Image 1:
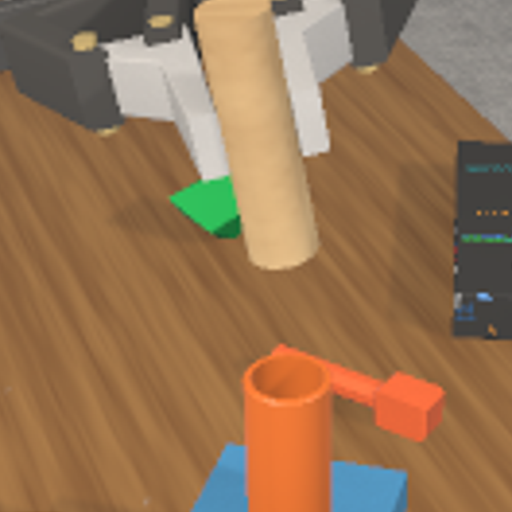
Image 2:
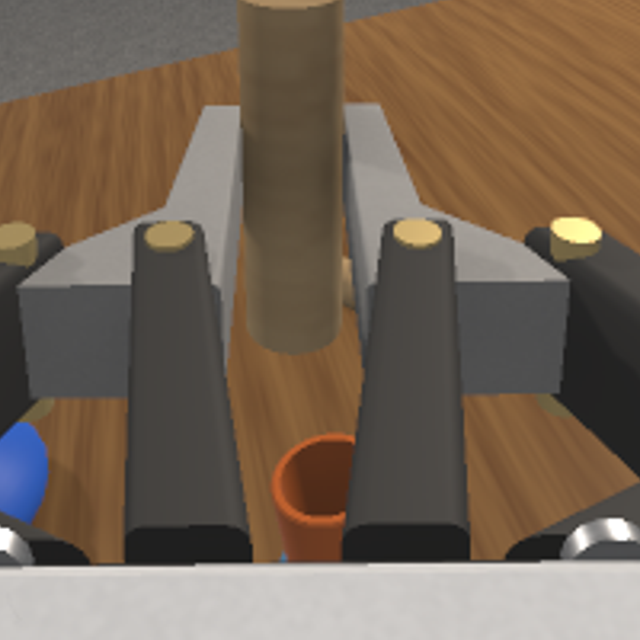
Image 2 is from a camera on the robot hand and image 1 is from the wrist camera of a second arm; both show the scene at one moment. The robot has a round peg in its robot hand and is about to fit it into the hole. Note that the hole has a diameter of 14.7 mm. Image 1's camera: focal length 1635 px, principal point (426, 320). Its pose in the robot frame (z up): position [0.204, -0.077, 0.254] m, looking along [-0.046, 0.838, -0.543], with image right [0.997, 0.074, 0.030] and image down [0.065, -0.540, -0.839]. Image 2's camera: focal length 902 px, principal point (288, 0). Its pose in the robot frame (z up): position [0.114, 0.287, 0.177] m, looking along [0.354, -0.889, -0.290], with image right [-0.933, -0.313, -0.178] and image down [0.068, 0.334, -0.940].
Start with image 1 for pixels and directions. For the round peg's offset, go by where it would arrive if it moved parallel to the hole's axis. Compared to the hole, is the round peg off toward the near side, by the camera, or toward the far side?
Toward the far side, 1 mm.
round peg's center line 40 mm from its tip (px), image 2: (291, 60)
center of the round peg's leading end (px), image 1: (284, 249)
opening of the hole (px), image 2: (327, 476)
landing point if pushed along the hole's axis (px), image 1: (286, 374)
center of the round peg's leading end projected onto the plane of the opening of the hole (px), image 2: (327, 481)
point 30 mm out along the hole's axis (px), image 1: (285, 246)
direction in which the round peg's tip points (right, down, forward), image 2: [0.01, 0.95, 0.30]
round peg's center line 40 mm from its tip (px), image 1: (242, 57)
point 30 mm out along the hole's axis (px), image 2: (292, 311)
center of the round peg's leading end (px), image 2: (294, 322)

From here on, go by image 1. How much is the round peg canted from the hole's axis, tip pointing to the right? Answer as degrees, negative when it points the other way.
10

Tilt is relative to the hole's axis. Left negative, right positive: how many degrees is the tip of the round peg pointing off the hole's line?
10°
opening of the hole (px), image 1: (287, 377)

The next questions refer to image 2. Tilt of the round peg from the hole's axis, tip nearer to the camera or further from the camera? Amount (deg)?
further, 2°

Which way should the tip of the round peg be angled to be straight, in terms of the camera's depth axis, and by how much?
Toward the camera, 2°
